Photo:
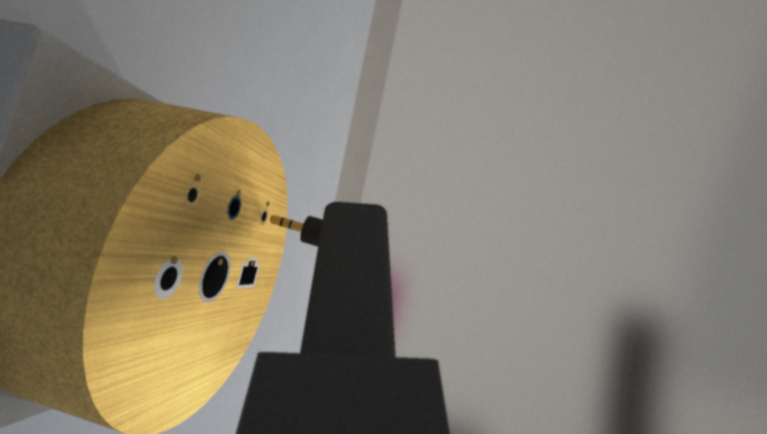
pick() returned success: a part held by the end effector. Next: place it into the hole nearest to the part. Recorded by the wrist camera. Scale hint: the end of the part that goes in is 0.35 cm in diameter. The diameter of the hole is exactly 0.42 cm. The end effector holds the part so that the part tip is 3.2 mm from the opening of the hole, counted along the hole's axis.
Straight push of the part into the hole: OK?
Not yet. Tilt the part's tail end 3° up in the image and 2° towards the camera, pivoting on its tip. Then slide it straight in.
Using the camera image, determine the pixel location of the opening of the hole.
[264, 216]
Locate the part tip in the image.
[271, 218]
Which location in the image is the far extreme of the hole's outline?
[266, 217]
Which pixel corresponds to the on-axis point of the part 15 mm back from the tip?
[308, 229]
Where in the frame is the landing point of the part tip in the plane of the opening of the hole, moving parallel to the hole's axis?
[263, 217]
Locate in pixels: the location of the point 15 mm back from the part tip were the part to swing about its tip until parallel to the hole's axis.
[308, 227]
